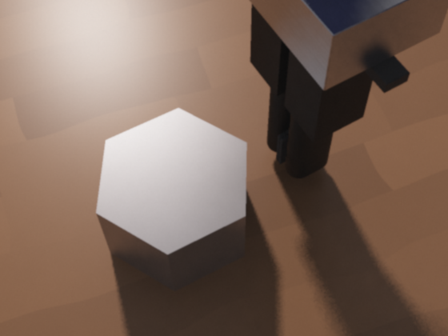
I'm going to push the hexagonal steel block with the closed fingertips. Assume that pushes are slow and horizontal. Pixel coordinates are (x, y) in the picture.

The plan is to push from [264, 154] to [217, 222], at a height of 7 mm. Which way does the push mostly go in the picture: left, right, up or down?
down

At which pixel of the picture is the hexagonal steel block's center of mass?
[176, 199]

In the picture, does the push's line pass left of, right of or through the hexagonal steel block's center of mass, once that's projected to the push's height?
Right of it

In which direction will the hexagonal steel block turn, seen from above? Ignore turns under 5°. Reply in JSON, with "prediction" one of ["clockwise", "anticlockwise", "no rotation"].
{"prediction": "clockwise"}
